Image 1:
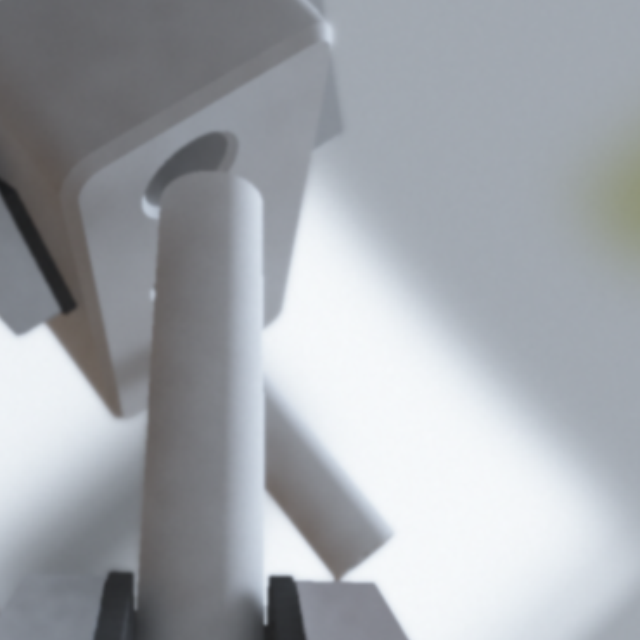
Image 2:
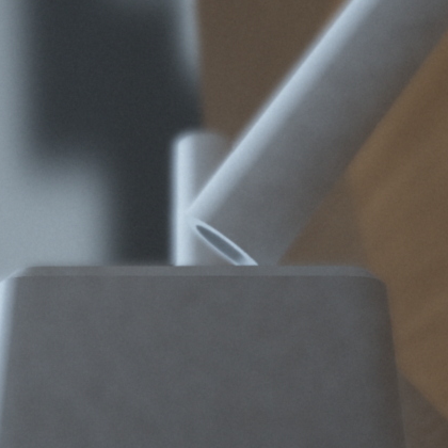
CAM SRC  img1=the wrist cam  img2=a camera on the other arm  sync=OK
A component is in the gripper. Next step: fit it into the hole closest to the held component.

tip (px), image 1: [211, 204]
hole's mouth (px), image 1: [191, 175]
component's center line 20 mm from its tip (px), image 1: [206, 362]
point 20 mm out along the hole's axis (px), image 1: [300, 304]
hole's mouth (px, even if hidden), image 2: [216, 294]
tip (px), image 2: [223, 247]
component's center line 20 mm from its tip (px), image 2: [328, 109]
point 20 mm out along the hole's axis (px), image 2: [213, 129]
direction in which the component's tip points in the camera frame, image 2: [-0.61, 0.77, -0.19]
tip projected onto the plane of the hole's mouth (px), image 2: [224, 292]
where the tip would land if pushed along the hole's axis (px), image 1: [185, 173]
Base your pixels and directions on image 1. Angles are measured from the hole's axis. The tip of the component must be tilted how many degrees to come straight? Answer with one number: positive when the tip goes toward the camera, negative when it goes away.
+23°
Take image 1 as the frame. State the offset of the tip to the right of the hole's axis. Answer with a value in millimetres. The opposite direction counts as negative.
-0.4
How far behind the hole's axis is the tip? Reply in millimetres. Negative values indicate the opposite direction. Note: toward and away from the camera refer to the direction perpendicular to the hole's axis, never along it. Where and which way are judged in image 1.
-1.4
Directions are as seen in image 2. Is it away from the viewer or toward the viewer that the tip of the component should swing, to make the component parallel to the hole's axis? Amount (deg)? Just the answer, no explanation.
7 deg toward
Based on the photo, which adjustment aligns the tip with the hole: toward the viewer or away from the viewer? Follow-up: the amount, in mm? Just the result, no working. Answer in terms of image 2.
1.2 mm away
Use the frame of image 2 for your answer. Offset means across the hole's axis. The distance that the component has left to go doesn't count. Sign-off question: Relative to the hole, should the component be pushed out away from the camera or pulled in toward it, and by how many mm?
Out away from the camera, 1.2 mm
